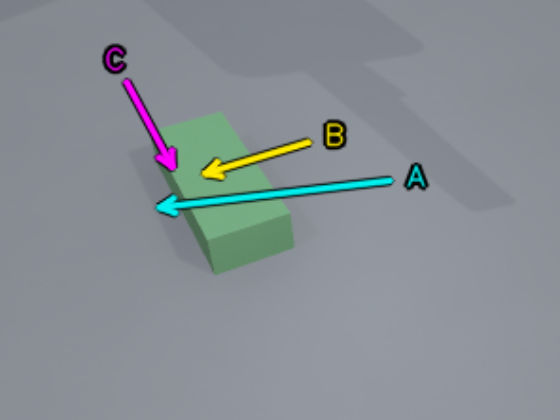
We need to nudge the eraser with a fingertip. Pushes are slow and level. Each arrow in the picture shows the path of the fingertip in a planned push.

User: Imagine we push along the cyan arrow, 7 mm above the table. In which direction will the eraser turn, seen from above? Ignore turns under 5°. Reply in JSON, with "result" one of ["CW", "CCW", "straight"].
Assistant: {"result": "CW"}
